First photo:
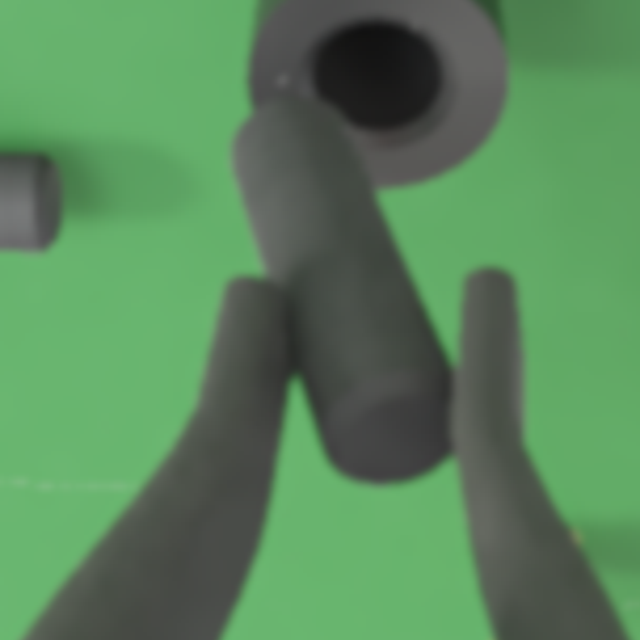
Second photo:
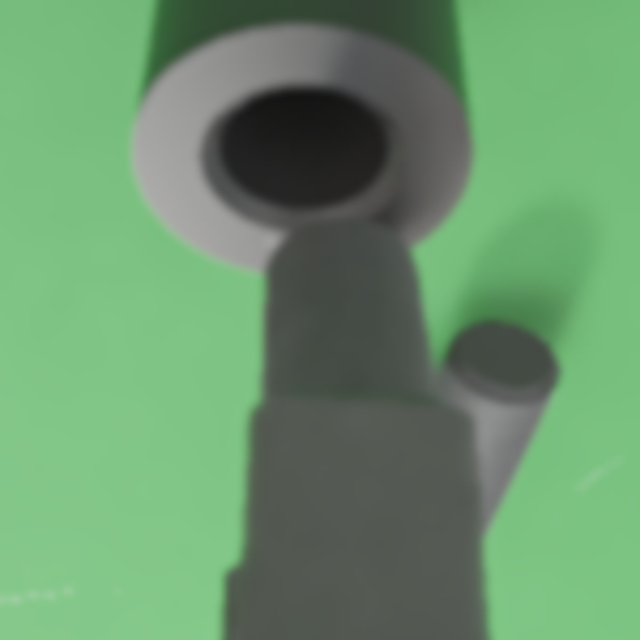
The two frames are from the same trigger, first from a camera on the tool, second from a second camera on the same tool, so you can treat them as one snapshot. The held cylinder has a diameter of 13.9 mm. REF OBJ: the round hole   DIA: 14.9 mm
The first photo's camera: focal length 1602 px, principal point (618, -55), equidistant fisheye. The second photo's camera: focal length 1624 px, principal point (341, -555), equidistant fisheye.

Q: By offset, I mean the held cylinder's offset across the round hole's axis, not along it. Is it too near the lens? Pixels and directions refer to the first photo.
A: No

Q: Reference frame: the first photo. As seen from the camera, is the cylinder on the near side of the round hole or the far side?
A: far

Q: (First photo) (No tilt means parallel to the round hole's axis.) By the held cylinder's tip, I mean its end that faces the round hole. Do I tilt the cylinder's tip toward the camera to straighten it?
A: Yes.

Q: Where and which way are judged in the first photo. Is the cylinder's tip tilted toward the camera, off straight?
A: No.

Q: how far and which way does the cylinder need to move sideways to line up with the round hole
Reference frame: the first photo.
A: 10 mm right

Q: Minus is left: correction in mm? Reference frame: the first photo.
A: 10 mm

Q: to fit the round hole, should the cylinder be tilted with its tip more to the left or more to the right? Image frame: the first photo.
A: right

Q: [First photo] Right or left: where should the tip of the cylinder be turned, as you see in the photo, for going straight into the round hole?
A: right
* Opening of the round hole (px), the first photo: (377, 84)
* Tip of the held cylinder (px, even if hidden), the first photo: (287, 143)
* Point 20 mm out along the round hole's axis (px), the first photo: (377, 192)
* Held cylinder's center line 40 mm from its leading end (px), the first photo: (374, 373)
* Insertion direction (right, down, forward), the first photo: [-0.13, -0.47, 0.87]
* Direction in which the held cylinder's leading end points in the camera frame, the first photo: [-0.36, -0.42, 0.83]
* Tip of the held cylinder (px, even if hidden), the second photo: (341, 275)
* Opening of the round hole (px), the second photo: (303, 160)
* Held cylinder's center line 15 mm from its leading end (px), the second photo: (346, 367)
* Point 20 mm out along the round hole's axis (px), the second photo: (300, 326)
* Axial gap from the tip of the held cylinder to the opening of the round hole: 3 mm
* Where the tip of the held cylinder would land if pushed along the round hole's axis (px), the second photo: (341, 251)
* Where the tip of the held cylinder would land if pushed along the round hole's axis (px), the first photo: (288, 126)
